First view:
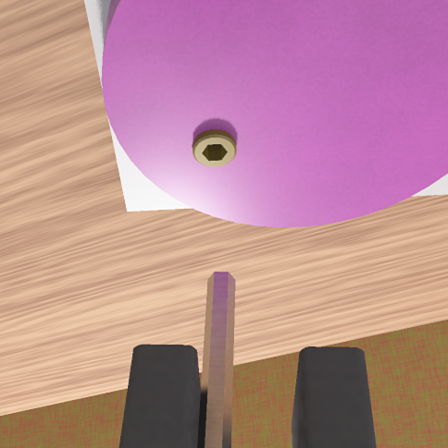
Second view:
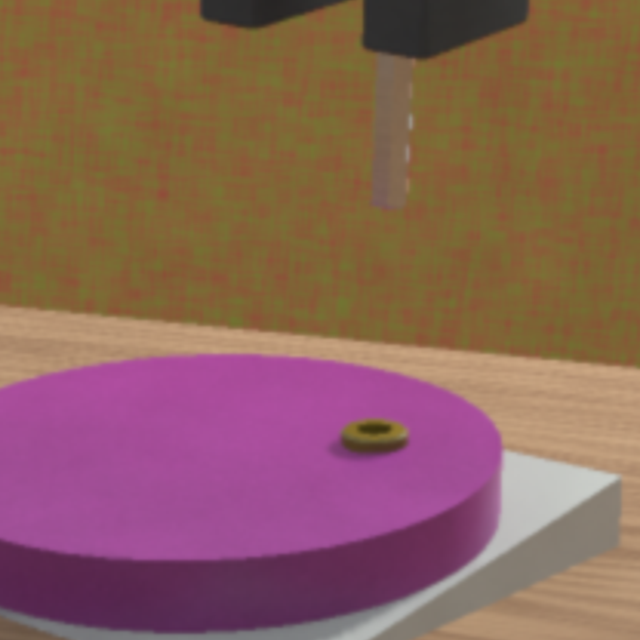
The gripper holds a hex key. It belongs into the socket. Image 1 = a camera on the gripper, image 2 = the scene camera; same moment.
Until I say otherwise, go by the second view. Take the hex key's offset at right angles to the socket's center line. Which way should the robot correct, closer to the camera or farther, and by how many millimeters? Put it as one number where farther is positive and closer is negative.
-2 mm
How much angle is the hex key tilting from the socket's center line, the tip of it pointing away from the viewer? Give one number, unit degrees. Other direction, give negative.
6
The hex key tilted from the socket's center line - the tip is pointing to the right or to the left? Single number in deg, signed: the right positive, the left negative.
-2
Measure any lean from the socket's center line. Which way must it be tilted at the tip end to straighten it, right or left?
right
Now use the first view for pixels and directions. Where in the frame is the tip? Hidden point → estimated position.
x=221, y=278
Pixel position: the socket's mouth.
x=214, y=152
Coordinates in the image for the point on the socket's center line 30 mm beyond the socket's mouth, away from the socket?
x=222, y=273
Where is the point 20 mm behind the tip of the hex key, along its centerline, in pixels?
x=217, y=376
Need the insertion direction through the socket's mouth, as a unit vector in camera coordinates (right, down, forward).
[-0.06, -0.78, 0.62]
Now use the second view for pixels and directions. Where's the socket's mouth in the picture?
x=374, y=428
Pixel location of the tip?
x=388, y=203
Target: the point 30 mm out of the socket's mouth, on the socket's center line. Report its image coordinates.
x=375, y=200
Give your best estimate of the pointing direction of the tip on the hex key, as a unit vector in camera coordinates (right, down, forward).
[0.01, 0.87, 0.50]
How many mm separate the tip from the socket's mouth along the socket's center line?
29 mm
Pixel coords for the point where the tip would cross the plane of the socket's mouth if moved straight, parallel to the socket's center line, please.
x=387, y=423
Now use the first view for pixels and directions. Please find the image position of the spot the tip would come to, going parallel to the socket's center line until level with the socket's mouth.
x=214, y=162
